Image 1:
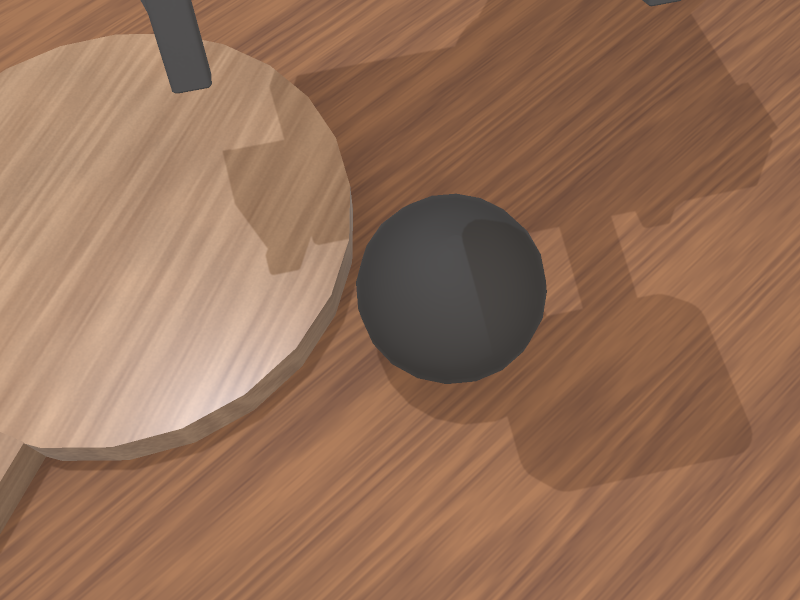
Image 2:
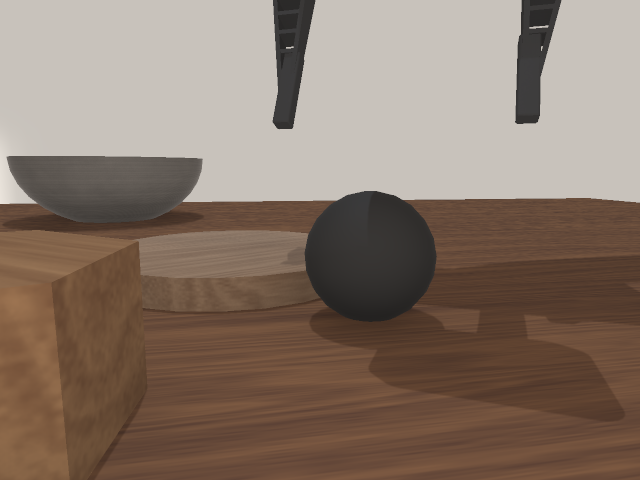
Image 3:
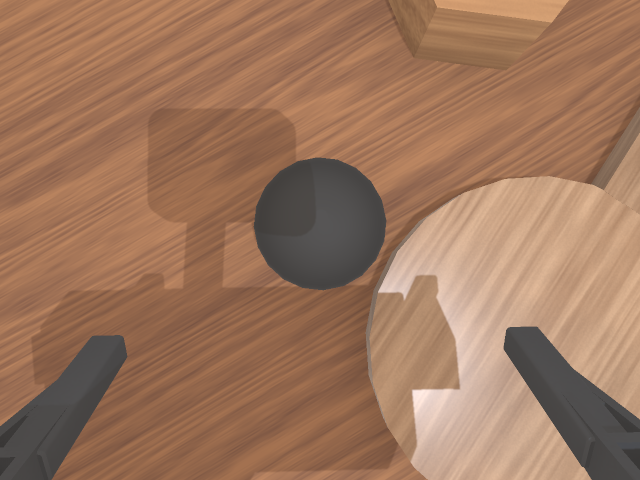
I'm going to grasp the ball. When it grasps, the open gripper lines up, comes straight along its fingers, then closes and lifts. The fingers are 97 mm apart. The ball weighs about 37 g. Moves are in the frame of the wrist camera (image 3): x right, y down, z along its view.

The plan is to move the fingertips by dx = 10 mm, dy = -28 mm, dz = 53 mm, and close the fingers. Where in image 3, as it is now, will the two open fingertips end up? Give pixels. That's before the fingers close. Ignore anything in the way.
[214, 237] and [475, 233]

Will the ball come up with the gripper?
Yes.

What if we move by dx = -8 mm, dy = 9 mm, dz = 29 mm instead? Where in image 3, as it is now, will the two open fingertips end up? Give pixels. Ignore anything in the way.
[139, 353] and [443, 346]

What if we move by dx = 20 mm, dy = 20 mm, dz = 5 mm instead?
[210, 415] and [571, 407]

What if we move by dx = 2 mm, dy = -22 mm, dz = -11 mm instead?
[117, 262] and [531, 254]

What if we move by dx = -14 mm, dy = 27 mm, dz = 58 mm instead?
[153, 381] and [408, 375]

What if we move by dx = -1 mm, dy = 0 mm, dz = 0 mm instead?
[122, 346] and [500, 338]

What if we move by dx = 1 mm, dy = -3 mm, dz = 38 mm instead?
[177, 312] and [463, 306]
